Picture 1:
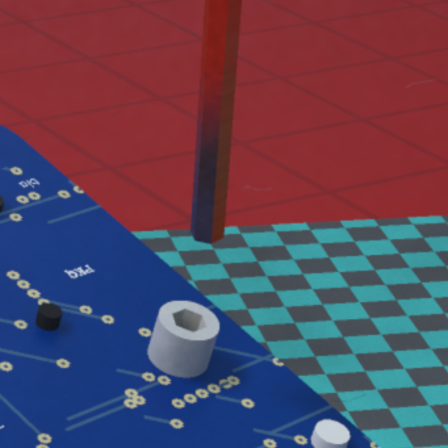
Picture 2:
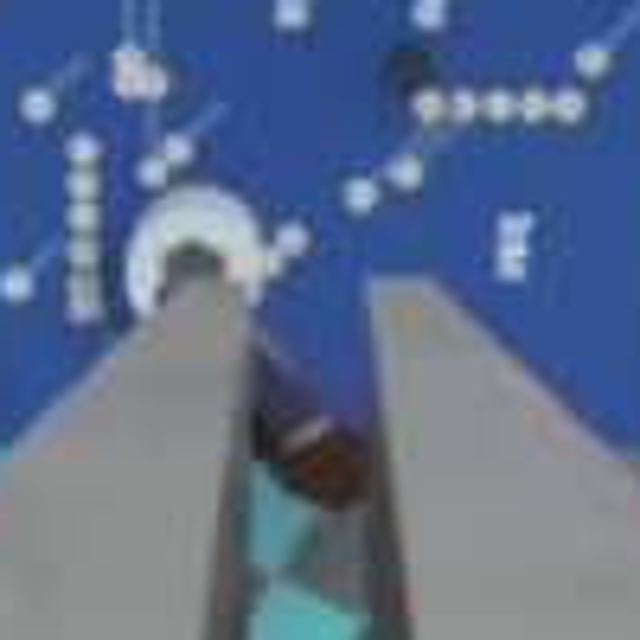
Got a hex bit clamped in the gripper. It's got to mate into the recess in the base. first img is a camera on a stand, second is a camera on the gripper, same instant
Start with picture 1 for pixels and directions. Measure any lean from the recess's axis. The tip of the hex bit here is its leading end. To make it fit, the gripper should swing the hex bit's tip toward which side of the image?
Left
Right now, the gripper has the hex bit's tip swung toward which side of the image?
Right
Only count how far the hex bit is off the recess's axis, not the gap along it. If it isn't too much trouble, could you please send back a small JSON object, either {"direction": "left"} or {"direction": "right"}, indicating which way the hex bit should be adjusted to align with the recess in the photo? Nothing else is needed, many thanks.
{"direction": "right"}
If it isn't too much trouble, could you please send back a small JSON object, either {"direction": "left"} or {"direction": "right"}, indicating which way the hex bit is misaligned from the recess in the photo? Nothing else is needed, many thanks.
{"direction": "left"}
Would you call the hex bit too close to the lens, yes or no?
Yes
